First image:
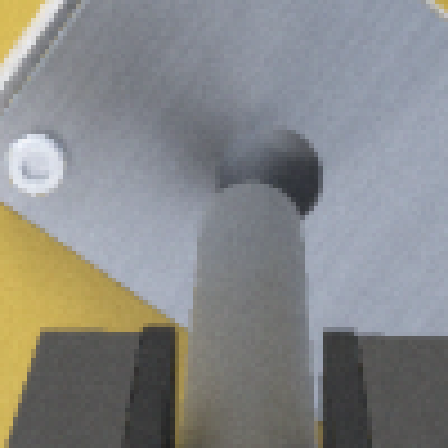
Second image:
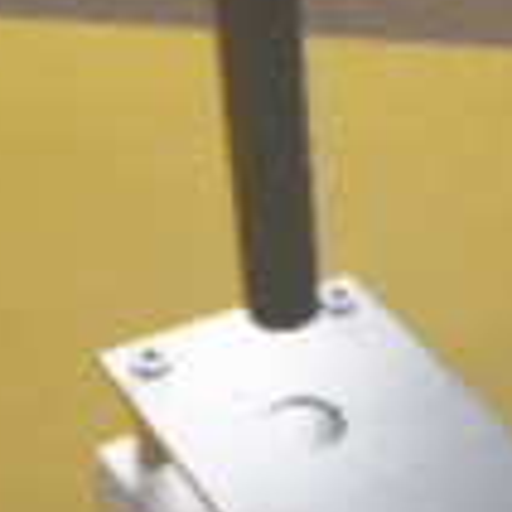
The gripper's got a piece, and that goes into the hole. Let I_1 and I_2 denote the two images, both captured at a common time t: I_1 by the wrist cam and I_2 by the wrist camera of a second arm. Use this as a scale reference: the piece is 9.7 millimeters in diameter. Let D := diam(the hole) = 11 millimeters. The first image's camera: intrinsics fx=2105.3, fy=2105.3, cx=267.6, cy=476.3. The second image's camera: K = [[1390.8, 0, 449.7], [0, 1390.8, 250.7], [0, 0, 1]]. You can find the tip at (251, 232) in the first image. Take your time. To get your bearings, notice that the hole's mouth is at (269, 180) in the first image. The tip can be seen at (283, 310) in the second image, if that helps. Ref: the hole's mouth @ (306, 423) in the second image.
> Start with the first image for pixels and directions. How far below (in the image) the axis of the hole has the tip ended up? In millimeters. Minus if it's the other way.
1.2
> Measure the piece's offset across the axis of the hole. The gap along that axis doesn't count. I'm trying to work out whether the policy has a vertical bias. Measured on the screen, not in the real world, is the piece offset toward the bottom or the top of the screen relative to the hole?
Bottom
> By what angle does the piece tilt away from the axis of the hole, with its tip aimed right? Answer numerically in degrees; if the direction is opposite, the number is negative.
6
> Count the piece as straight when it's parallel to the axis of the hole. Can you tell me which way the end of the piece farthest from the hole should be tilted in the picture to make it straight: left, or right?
Right
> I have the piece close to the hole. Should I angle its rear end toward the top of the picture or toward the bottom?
Top
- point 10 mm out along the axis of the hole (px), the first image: (281, 200)
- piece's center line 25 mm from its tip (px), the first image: (249, 316)
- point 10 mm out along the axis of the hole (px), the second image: (310, 365)
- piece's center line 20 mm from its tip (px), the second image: (271, 176)
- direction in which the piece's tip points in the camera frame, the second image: [0.00, 0.81, 0.59]
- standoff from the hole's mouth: 18.6 mm
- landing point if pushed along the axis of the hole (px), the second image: (275, 420)
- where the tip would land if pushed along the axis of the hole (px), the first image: (232, 192)
